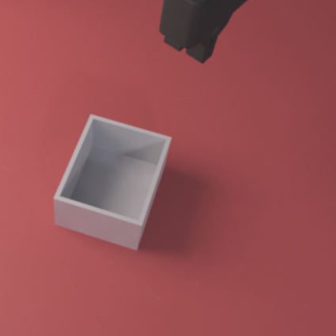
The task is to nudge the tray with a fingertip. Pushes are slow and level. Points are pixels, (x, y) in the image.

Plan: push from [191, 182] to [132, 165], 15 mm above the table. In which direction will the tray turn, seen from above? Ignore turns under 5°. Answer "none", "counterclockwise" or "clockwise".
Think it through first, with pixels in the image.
In the image, it goes mostly left.
The center of mass is at [112, 183].
The push's line passes above the center of mass.
Pushing left, above the center of mass, turns it counterclockwise.
Answer: counterclockwise
